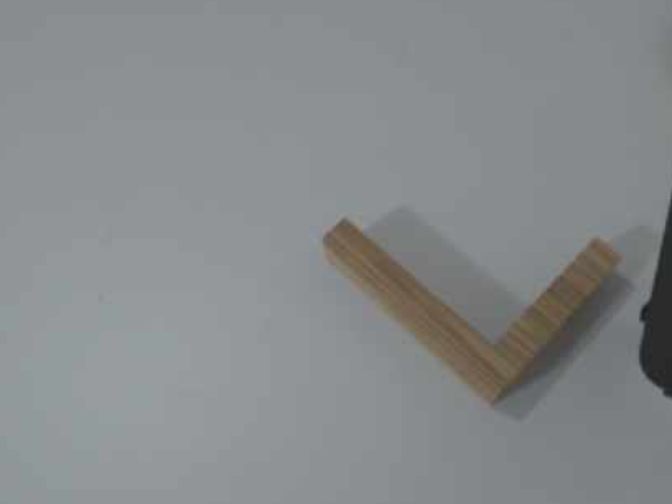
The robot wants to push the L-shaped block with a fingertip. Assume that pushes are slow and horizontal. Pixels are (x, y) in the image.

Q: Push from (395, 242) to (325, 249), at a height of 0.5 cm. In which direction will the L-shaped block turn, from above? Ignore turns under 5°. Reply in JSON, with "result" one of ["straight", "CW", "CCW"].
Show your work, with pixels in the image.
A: In the image, it goes mostly left.
The center of mass is at (471, 309). Projected to the push's height, it's at (469, 316).
The push's line passes above the center of mass.
Pushing left, above the center of mass, turns it counterclockwise.
Answer: {"result": "CCW"}
